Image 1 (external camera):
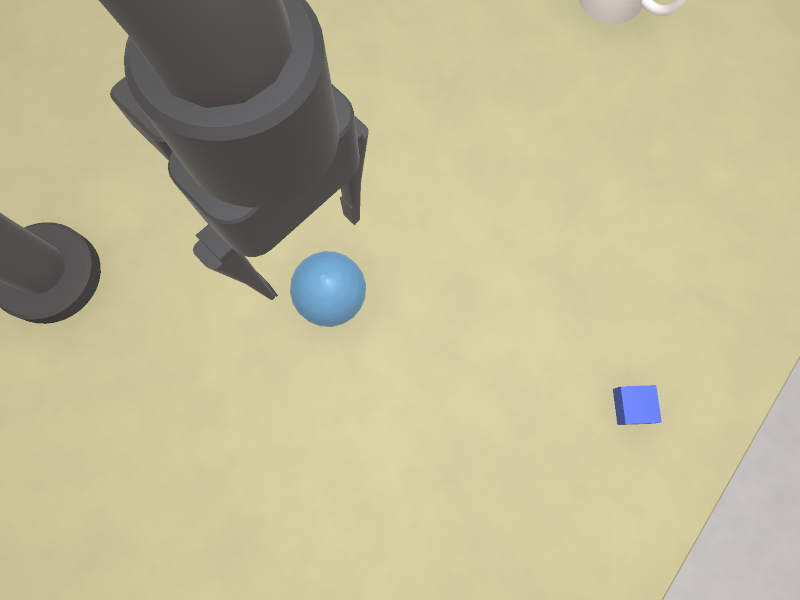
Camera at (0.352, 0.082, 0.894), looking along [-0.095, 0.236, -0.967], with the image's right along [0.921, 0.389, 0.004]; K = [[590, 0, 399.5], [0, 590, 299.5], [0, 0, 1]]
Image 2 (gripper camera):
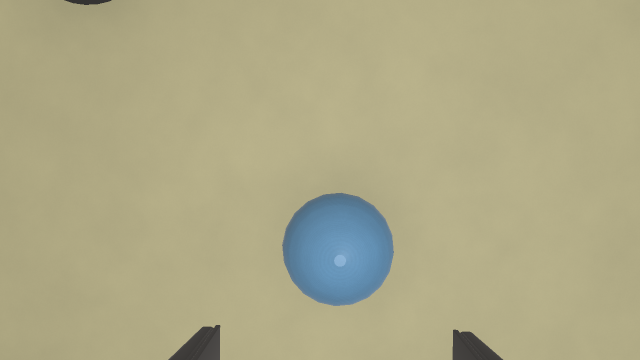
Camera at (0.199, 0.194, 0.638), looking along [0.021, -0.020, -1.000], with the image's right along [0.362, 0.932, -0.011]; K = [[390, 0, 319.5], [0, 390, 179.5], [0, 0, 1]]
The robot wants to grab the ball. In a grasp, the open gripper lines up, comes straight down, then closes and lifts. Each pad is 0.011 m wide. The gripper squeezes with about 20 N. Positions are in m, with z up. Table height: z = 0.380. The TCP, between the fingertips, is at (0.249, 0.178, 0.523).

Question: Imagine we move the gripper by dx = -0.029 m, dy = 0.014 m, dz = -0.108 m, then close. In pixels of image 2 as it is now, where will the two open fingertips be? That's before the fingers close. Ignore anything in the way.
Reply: (275, 202) and (395, 204)

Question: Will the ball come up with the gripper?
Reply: No.

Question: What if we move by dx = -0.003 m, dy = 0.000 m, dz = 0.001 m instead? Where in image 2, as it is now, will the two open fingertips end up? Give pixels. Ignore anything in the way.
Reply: (214, 334) and (449, 339)

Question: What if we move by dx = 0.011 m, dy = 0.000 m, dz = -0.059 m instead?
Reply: (264, 307) and (417, 310)

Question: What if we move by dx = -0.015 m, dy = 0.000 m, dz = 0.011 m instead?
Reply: (187, 308) and (444, 313)
